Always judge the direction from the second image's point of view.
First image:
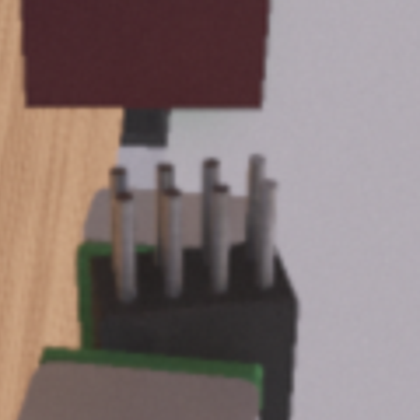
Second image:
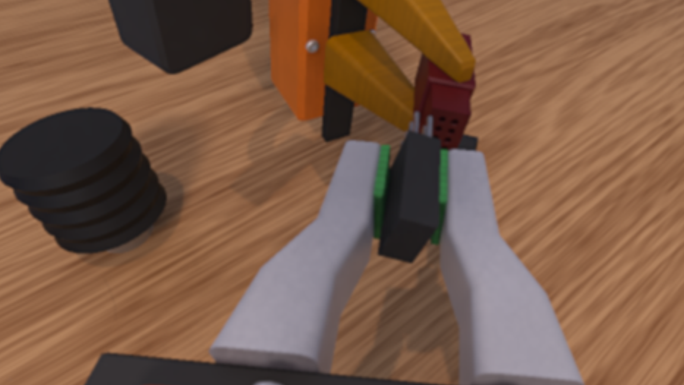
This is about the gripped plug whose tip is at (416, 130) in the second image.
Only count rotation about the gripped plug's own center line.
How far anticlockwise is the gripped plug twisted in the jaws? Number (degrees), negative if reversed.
-17
